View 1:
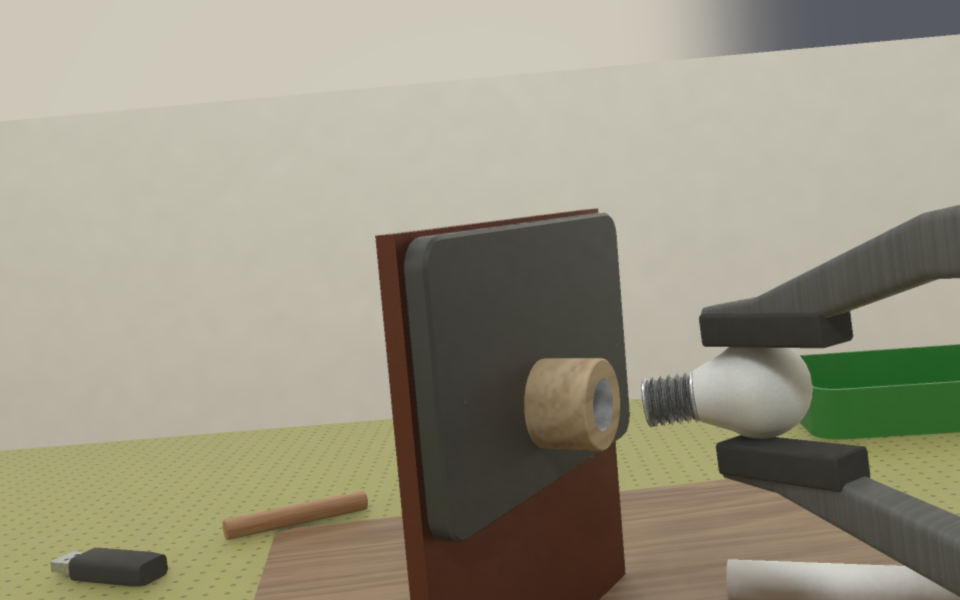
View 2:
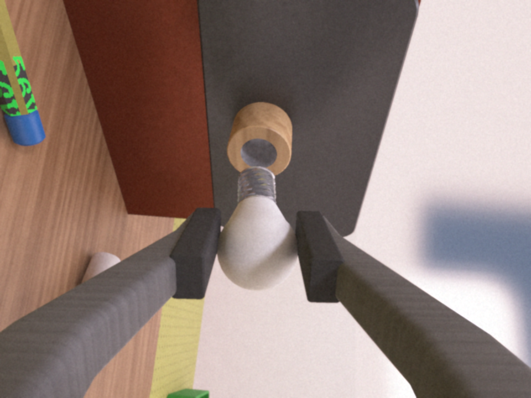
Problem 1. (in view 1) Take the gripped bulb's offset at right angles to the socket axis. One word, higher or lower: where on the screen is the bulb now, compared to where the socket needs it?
higher
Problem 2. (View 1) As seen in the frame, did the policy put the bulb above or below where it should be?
Above
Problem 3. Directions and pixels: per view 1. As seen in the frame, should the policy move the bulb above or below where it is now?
Below
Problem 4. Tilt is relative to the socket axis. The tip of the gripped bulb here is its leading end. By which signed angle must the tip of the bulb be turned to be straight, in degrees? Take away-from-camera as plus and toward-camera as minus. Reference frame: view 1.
+11°
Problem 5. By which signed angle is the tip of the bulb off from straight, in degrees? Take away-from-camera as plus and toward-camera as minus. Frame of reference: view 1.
-11°
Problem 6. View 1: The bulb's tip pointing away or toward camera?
toward
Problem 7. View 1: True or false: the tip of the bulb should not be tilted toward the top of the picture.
False
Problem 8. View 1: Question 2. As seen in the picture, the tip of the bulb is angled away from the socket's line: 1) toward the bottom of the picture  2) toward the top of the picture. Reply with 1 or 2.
1
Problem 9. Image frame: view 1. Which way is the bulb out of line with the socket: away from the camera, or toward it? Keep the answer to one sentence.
It is out of line away from the camera.
